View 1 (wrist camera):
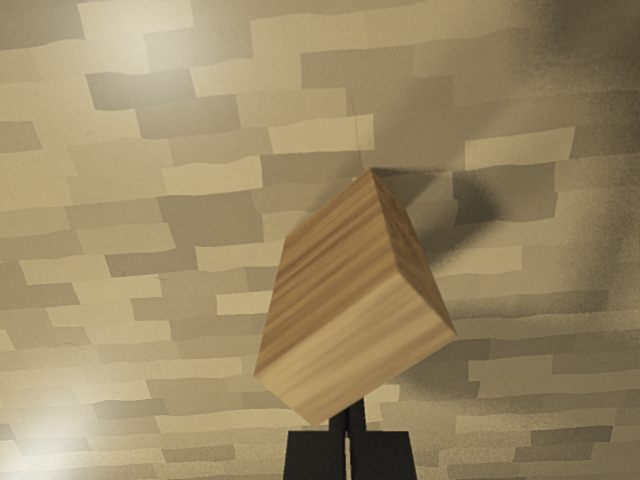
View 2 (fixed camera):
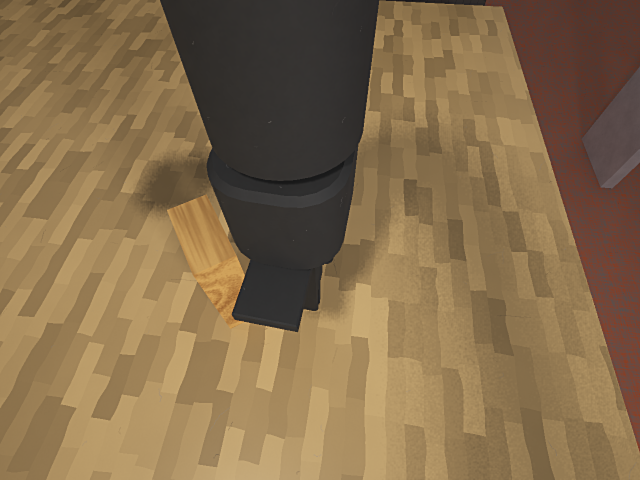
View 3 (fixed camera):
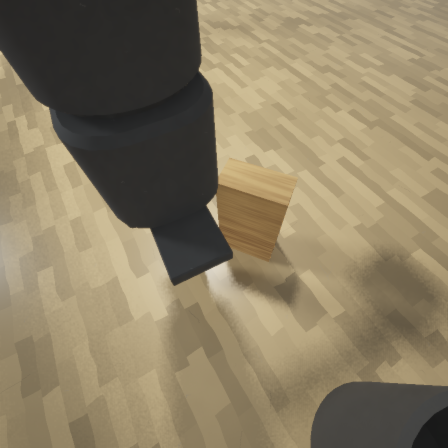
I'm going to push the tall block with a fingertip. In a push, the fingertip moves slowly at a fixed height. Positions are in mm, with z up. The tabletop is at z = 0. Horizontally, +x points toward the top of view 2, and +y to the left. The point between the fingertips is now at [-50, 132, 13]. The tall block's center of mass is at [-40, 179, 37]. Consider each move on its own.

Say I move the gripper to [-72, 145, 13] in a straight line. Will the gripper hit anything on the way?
No.

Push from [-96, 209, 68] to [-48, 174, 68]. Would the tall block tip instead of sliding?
Yes

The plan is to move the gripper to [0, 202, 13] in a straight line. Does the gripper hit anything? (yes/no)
yes
